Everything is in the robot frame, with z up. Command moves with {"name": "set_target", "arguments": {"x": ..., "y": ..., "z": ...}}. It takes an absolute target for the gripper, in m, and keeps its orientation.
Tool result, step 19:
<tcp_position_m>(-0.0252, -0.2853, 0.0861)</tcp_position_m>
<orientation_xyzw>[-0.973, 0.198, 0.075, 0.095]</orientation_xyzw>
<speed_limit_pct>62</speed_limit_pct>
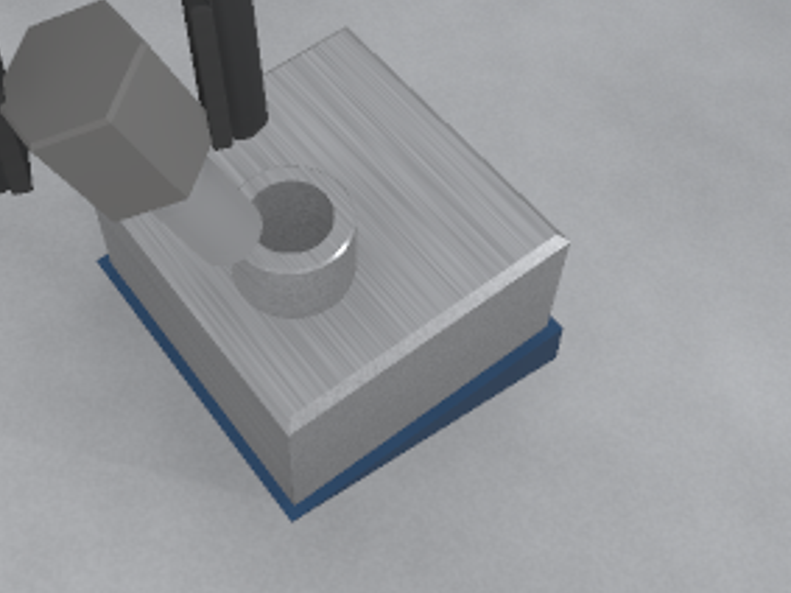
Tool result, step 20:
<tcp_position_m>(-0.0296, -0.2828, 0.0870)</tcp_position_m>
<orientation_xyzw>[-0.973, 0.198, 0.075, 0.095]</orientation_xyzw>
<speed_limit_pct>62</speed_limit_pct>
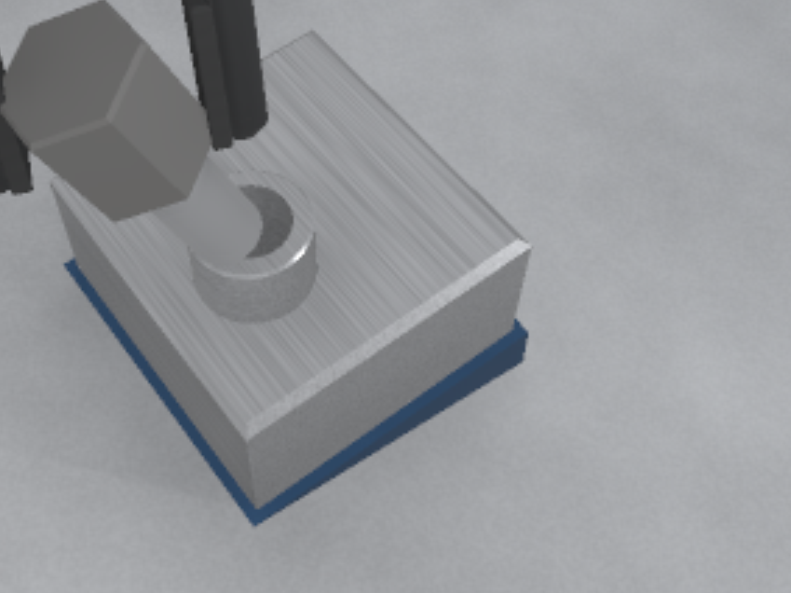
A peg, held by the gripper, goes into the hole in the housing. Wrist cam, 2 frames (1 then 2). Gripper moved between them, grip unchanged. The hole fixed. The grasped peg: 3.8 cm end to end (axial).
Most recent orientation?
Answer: [-0.973, 0.198, 0.075, 0.095]

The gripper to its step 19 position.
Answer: {"name": "set_target", "arguments": {"x": -0.0252, "y": -0.2853, "z": 0.0861}}
